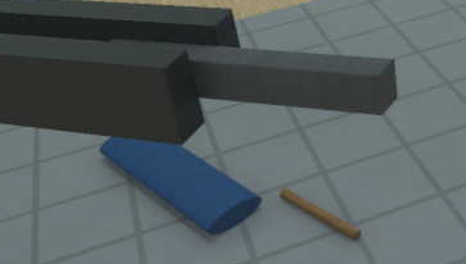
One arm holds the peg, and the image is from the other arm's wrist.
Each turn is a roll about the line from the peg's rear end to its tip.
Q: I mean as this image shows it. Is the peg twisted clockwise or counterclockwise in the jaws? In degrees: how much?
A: Clockwise, 7°
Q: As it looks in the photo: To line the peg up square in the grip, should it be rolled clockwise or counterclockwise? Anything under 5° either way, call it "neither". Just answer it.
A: Counterclockwise
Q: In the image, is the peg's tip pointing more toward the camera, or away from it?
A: Toward
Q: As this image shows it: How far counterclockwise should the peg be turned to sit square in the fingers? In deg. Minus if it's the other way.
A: 7
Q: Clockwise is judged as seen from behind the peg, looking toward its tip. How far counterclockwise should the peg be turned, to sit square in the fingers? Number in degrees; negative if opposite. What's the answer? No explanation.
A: -7
